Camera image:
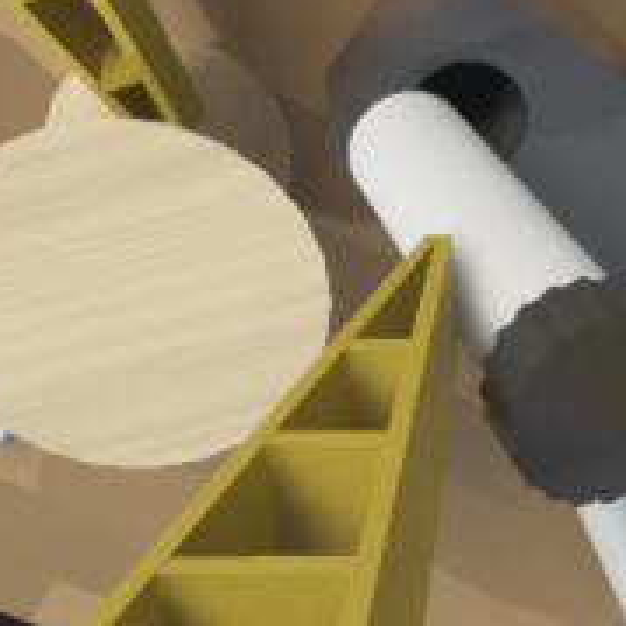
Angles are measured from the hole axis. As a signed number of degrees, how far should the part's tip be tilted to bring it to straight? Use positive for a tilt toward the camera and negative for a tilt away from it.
-2°

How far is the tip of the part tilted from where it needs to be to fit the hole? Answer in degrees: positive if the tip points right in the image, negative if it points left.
-11°

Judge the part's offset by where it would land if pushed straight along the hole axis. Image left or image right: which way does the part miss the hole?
Image left

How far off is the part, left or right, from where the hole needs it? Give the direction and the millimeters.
10 mm left
